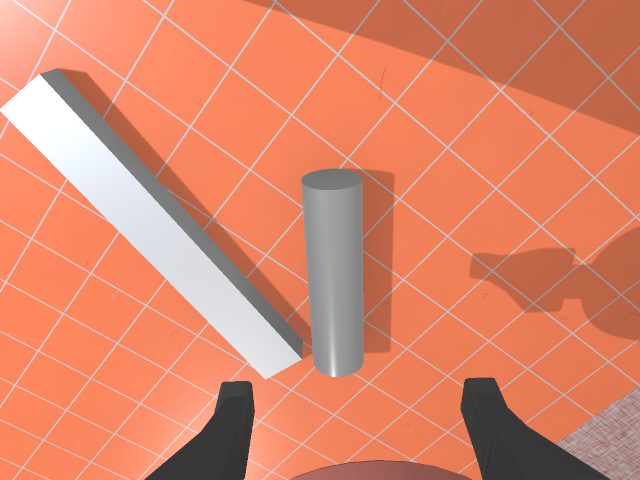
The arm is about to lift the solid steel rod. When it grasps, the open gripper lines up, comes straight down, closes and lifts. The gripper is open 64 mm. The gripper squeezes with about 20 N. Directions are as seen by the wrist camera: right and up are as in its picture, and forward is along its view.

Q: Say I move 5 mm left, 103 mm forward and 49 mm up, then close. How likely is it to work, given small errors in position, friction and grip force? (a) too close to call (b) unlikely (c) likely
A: c
